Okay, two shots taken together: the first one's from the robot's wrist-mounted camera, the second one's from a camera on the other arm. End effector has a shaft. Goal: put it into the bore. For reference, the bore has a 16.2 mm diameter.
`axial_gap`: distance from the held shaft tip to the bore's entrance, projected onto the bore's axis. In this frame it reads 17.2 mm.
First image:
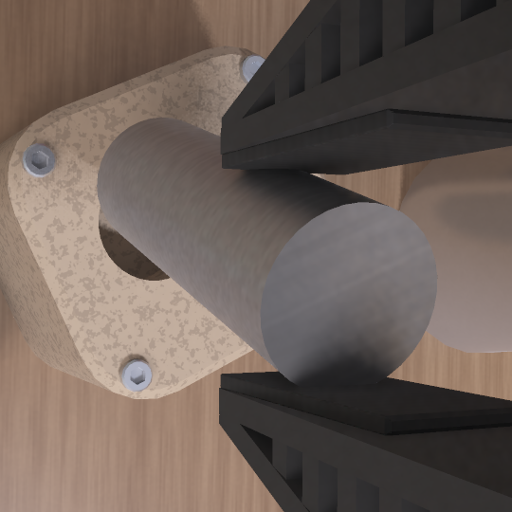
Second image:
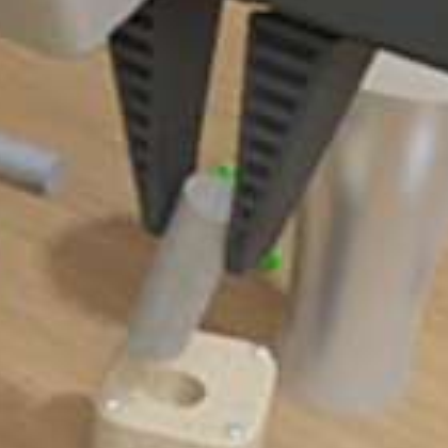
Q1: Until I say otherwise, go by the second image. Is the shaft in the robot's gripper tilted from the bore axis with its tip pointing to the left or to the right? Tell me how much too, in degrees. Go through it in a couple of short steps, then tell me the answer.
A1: Tip at [156, 336]
30 mm back along its center line: [194, 251]
If it were straight, that would be at [167, 233]
The difference has a component of 29.0 px to the right
At about 4.27 px/mm, that's 29.0 / 4.27 = 6.8 mm
Its back end leans asin(6.8 / 30) = 13° that way, so its tip points to the left
So: left, 13 degrees
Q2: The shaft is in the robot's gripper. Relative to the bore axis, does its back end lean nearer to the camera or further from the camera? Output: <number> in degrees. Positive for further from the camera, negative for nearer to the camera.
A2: -9
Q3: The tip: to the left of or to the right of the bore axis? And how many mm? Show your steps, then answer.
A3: Tip at [156, 336], bore at [175, 389]
Gap along the axis ≈ 17.2 mm
Pushed straight in, it lands at [150, 390]
Its miss has a component of 24.4 px to the left
Scale that way ≈ 3.87 px/mm
Offset = 24.4 / 3.87 = 6.3 mm
So: left, 6.3 mm
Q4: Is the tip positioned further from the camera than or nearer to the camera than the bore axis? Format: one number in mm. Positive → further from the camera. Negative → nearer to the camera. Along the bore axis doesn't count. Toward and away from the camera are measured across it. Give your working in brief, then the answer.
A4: The second image: tip at [156, 336], bore at [175, 389]
The first image: tip at [160, 182], bore at [154, 223]
Let g be the gap along the axis, d the offset away from the second image's camera, and s the offset to the right in the second image
s ≈ -6.3 mm
In the second image it looks 12.4 mm out along the axis: 0.79 g + 0.61 d + 0.01 s = 12.4
In the first image it looks 1.4 mm out along the axis: 0.33 g + 0.84 d + 0.42 s = 1.4
Solving: g = 17.3 mm, d = -2.0 mm
So: -2.0
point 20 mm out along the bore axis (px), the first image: [208, 216]
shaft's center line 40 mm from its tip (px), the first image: [311, 275]
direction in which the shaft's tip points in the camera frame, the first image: [-0.39, -0.28, 0.88]
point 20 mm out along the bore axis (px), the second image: [183, 326]
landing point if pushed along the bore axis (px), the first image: [118, 192]
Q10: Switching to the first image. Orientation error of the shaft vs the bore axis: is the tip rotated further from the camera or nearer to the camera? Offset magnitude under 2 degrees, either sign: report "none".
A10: further
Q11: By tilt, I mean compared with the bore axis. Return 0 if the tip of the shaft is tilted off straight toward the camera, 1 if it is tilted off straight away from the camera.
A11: 1
